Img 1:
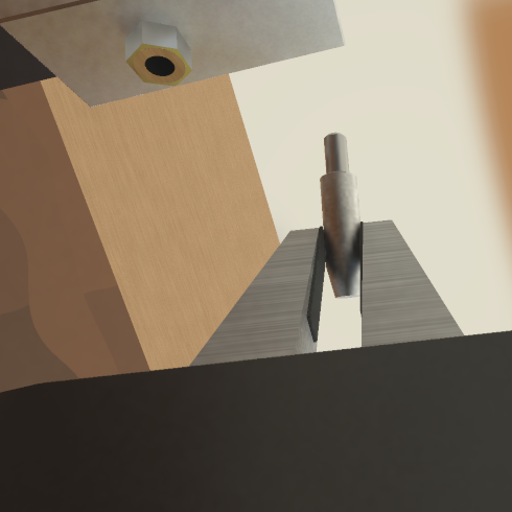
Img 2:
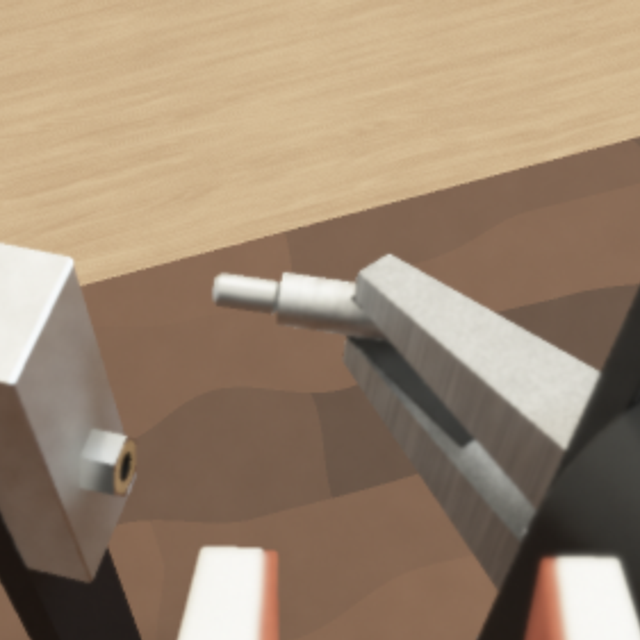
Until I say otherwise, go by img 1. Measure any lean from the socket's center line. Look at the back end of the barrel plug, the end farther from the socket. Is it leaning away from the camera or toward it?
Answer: Away
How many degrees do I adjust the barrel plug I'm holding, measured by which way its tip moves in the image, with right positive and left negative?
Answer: -5.4°
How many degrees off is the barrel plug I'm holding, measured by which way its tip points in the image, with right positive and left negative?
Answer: 5.4°
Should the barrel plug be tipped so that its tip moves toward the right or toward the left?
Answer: Its tip should move toward the left.
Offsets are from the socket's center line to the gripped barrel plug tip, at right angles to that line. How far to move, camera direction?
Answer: 9.7 mm toward the camera.
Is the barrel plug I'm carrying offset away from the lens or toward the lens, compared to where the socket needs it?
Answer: It's offset away from the lens.
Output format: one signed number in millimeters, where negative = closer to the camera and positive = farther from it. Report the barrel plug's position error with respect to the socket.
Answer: 9.7
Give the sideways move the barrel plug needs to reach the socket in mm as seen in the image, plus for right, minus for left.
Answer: -35.7 mm
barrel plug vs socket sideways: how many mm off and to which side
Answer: 35.7 mm, right
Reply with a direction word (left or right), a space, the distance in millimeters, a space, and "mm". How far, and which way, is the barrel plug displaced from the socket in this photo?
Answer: right 35.7 mm
